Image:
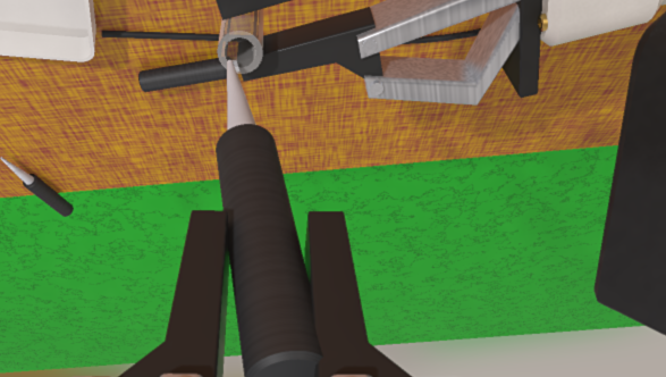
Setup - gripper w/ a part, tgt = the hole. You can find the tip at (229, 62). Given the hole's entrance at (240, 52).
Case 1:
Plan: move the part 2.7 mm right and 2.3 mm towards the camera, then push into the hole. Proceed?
Not yet. Swing the part's back end 8° left, pivoting on its tip. Then make that move, and guide it straight in.
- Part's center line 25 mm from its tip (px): (238, 109)
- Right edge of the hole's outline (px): (255, 54)
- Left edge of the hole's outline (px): (224, 50)
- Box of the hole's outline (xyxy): [224, 37, 255, 67]
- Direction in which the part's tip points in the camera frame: [-0.14, -0.73, 0.67]
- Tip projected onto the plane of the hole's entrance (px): (230, 58)
